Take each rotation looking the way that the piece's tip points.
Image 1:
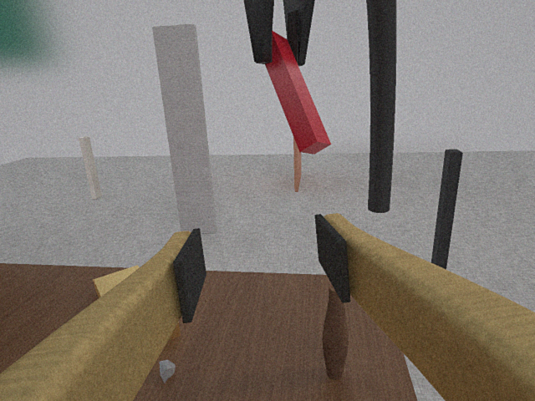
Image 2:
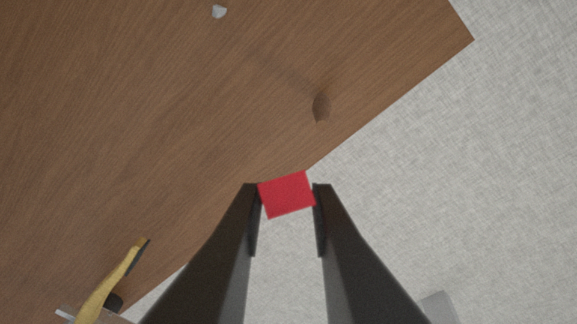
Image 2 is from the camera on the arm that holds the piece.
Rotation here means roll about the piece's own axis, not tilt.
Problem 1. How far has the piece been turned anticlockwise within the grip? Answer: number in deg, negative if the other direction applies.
18
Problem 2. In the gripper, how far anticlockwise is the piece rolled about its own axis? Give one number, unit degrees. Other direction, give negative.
18
